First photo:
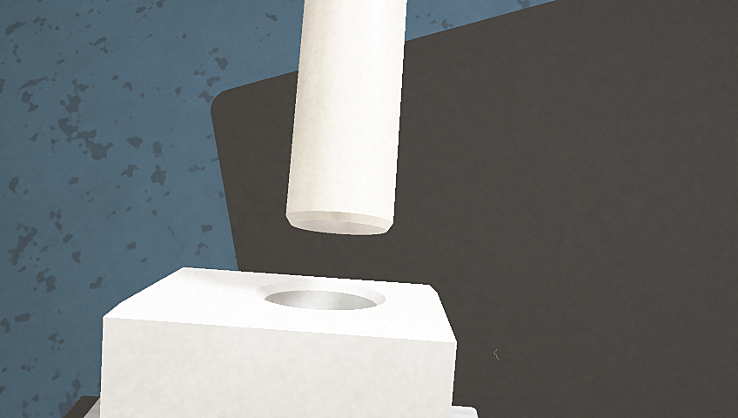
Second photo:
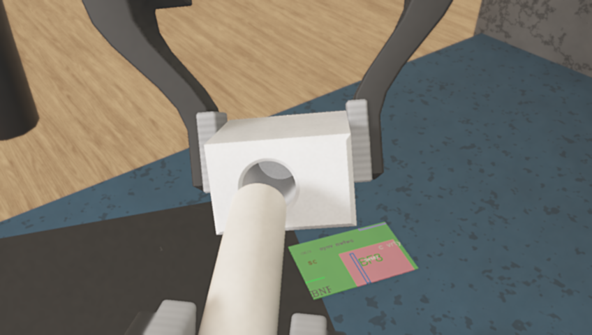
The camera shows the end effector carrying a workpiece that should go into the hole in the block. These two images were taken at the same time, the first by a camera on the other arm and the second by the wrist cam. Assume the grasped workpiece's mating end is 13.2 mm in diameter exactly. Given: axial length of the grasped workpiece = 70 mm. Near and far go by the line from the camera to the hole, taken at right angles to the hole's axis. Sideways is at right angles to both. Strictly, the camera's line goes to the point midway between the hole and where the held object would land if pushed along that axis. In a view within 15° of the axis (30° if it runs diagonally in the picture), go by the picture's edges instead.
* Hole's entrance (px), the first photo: (321, 294)
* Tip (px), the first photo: (339, 227)
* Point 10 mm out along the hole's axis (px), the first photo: (326, 212)
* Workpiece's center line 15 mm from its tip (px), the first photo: (347, 110)
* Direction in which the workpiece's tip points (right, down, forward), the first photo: [-0.07, 0.99, -0.16]
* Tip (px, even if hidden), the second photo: (259, 205)
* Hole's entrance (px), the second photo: (268, 188)
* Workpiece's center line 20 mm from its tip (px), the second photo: (250, 258)
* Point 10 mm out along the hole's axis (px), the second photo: (264, 201)
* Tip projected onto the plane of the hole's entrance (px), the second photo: (263, 194)
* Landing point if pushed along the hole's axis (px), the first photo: (334, 292)
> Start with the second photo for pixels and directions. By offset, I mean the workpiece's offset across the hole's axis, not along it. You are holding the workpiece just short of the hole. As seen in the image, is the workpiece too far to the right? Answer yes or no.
No
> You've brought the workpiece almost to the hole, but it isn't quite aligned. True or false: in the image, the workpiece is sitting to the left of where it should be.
True
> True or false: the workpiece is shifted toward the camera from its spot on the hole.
False
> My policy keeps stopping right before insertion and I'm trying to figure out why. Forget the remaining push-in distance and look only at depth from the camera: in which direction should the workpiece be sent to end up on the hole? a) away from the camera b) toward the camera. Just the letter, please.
b
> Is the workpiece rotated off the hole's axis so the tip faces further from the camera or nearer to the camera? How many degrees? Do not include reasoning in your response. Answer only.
Nearer, 13°
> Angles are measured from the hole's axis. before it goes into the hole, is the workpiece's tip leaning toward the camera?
yes
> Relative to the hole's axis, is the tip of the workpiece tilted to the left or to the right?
Left
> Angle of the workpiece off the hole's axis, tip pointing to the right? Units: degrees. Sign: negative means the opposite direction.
-6
